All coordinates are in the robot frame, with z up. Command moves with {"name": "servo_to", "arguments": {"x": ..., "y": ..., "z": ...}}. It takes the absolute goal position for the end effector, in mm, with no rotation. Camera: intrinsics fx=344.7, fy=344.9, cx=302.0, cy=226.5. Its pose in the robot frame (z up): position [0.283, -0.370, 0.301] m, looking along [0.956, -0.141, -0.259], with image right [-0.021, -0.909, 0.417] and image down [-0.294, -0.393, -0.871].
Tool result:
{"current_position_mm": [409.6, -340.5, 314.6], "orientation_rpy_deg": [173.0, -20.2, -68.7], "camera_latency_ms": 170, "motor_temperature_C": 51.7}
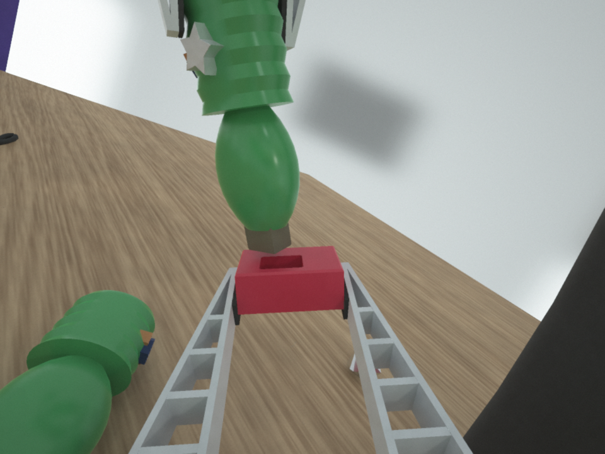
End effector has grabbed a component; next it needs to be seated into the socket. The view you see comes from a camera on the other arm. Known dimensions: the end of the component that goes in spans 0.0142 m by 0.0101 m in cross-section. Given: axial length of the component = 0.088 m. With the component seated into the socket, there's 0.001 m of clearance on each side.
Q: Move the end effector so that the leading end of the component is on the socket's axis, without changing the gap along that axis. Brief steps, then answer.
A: Now at [409.6, -340.5, 314.6]
Move by [-5.6, -4.1, 2.0]
x: 409.6 - 5.6 = 404.0
y: -340.5 - 4.1 = -344.6
z: 314.6 + 2.0 = 316.6
Answer: {"name": "servo_to", "arguments": {"x": 404.0, "y": -344.6, "z": 316.6}}
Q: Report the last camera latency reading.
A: 170 ms
